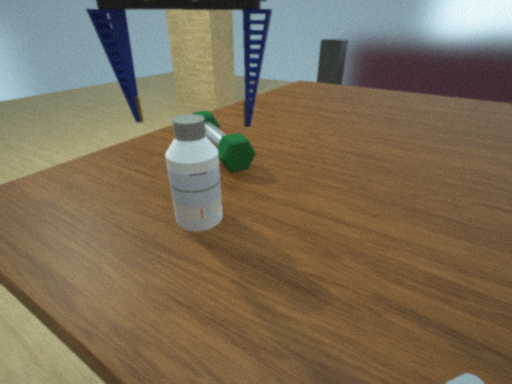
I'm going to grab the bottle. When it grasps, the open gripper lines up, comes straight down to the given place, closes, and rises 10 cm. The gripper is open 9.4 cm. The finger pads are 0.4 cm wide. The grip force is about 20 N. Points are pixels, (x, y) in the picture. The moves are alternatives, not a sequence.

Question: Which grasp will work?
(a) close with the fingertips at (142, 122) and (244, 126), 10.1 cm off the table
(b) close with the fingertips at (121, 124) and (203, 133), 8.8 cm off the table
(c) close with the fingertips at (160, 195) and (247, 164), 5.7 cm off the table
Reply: (a)
